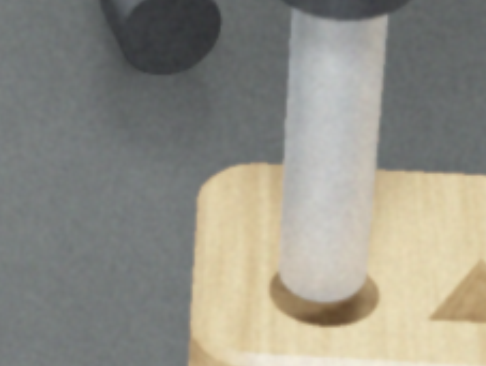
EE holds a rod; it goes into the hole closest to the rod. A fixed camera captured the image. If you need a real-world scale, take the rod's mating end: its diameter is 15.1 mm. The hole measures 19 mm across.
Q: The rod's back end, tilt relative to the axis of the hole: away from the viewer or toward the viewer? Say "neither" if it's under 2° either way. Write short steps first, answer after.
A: Tip at (322, 268)
50 mm back along its center line: (337, 47)
If it were straight, that would be at (343, 17)
The difference has a component of 26.9 px toward the viewer
At about 3.25 px/mm, that's 26.9 / 3.25 = 8.3 mm
Its back end leans asin(8.3 / 50) = 10° that way, so its tip points away from the viewer
Final answer: Toward

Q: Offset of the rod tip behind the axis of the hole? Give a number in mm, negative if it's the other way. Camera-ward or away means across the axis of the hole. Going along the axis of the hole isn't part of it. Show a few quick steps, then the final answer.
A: Tip at (322, 268), hole at (324, 292)
Gap along the axis ≈ 3.2 mm
Pushed straight in, it lands at (321, 283)
Its miss has a component of 8.1 px away from the viewer
Scale that way ≈ 3.59 px/mm
Offset = 8.1 / 3.59 = 2.3 mm
Final answer: 2.3

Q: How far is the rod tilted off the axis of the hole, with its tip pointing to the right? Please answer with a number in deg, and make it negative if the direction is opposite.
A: 1

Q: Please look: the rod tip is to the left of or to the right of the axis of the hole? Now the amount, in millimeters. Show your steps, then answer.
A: Tip at (322, 268), hole at (324, 292)
Gap along the axis ≈ 3.2 mm
Pushed straight in, it lands at (321, 283)
Its miss has a component of 3.6 px to the left
Scale that way ≈ 5.86 px/mm
Offset = 3.6 / 5.86 = 0.6 mm
Final answer: Left, 0.6 mm

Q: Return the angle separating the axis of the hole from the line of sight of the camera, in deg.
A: 53°

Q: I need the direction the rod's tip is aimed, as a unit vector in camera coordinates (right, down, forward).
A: [-0.03, 0.82, 0.58]
